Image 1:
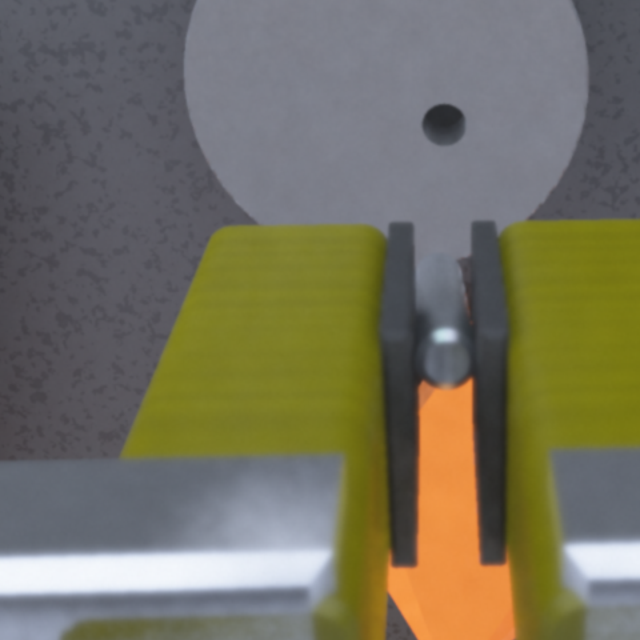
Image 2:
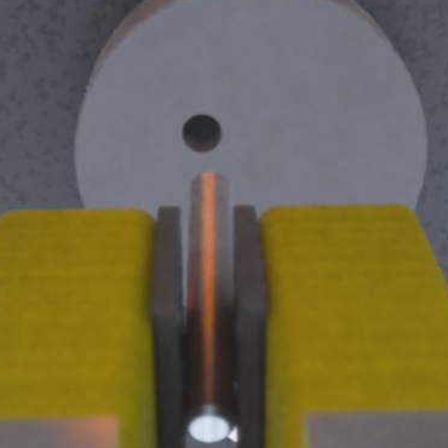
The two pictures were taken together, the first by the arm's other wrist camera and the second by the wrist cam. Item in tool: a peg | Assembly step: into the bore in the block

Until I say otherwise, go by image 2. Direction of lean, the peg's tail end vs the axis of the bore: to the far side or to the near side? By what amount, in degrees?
far side, 15°

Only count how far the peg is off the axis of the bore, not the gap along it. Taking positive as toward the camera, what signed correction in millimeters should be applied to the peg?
-4.5 mm

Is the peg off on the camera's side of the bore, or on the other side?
the camera's side

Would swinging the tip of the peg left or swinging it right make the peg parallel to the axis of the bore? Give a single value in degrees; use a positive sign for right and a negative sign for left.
-1

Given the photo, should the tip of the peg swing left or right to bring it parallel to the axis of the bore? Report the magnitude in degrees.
left, 1°

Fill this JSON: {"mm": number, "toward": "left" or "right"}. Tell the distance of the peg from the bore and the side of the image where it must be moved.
{"mm": 0.9, "toward": "left"}

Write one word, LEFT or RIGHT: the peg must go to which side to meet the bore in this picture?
LEFT
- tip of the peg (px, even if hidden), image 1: (438, 273)
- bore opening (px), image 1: (444, 125)
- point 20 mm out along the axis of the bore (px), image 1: (446, 191)
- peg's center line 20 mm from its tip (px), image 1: (443, 322)
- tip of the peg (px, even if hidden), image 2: (211, 185)
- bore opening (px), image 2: (202, 133)
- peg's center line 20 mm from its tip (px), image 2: (210, 324)
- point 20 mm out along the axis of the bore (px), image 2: (202, 192)
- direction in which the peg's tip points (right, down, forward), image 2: [-0.01, -0.68, 0.73]
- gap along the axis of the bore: 29.5 mm
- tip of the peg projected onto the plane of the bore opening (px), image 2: (208, 99)
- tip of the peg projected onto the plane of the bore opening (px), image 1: (437, 162)

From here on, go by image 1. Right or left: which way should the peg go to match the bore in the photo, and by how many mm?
Right, 0.9 mm

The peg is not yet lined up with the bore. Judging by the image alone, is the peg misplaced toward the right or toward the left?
Toward the left
